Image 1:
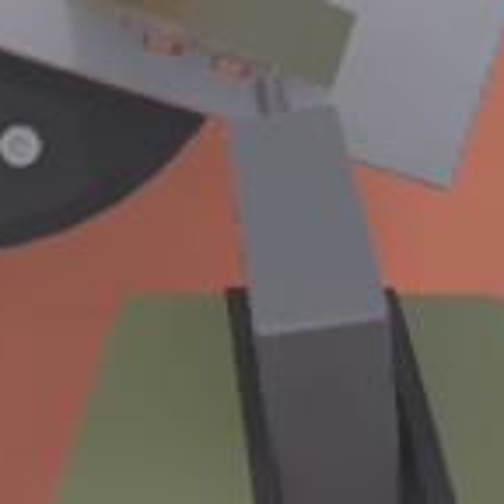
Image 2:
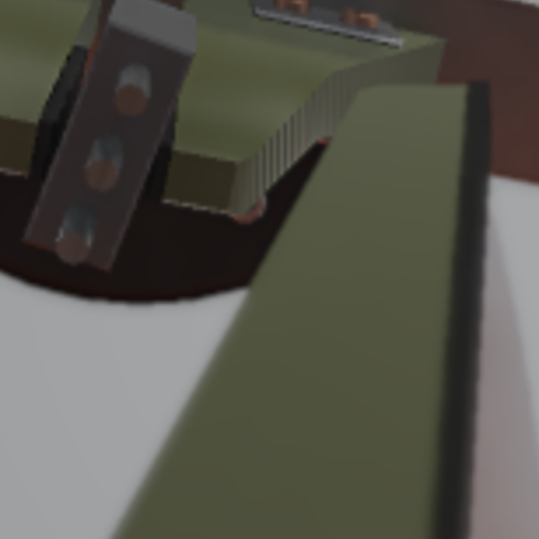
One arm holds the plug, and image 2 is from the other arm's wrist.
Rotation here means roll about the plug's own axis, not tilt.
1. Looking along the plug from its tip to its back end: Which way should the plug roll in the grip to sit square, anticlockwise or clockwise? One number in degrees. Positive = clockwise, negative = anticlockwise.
-10

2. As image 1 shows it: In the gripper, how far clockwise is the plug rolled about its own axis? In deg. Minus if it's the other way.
-10

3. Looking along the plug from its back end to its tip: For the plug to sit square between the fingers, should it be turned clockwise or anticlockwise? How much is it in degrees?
10 degrees clockwise
